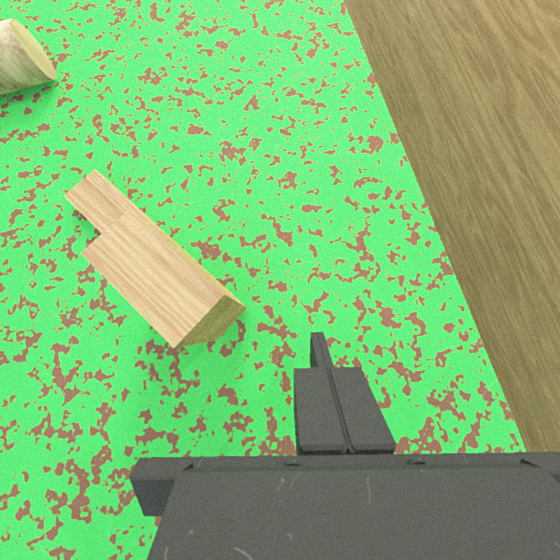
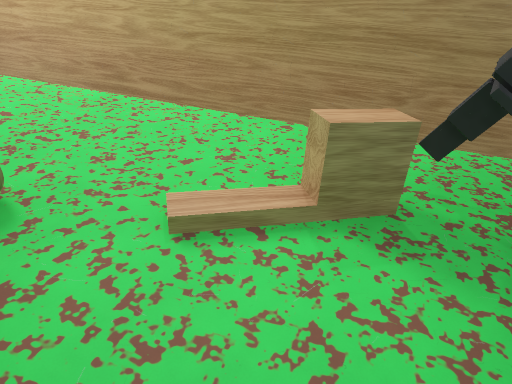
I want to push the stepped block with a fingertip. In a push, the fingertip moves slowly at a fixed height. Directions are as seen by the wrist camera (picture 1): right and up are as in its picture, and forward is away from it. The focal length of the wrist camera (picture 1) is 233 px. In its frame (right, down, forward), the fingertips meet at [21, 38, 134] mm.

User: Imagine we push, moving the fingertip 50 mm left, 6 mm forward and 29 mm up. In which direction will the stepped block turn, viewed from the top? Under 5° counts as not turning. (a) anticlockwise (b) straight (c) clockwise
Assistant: b

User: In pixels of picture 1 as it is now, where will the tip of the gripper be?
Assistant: [231, 295]

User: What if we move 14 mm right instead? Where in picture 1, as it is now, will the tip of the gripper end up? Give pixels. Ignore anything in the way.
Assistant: [339, 346]
